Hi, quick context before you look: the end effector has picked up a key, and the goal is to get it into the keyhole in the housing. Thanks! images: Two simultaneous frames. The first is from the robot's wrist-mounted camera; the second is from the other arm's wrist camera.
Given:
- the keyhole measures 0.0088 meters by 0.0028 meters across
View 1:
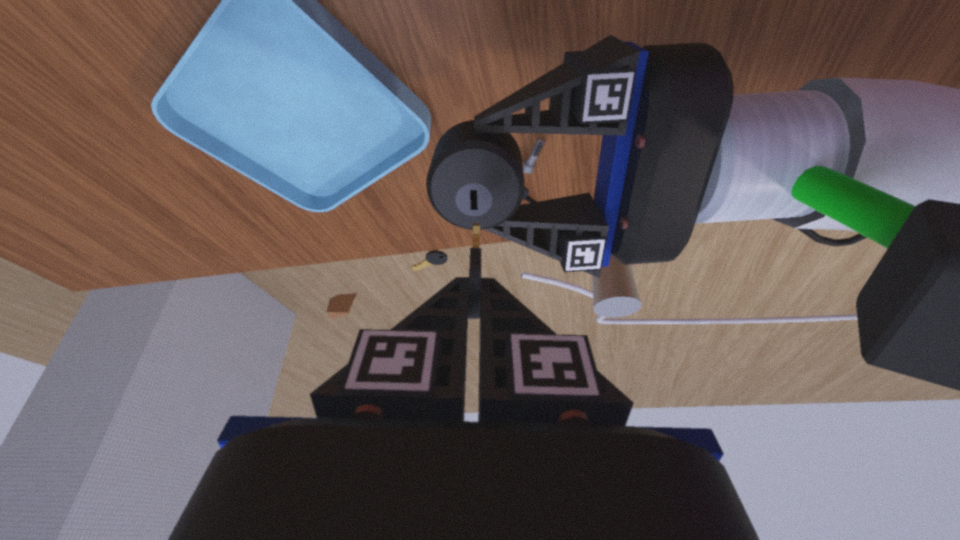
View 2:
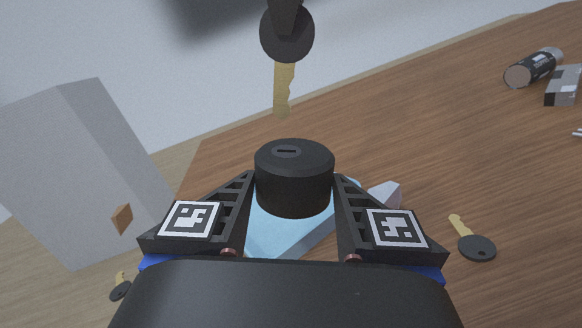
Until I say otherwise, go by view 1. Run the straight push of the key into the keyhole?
No. Tilt the key's tail end 3° to the far side, pivoting on its tip. Roll it 3° counterclockwise, as seen from its tail end. Move the key 1.8 mm left and 2.0 mm to the near side. Then push it straight in.
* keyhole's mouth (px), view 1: (473, 200)
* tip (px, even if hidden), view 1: (476, 227)
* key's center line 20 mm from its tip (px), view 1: (475, 258)
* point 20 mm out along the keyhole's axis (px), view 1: (471, 227)
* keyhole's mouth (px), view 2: (286, 151)
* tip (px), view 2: (282, 118)
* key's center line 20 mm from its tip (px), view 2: (284, 70)
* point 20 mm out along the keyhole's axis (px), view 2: (287, 109)
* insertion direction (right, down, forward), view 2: [-0.02, 0.88, 0.47]
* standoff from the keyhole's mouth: 16.3 mm
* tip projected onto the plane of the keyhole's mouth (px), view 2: (281, 152)
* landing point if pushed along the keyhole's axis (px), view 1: (478, 205)
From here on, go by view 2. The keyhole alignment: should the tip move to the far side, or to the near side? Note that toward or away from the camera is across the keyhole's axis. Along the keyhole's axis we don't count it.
far side
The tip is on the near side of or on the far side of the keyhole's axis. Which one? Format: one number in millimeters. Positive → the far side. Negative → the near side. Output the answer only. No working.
-1.5
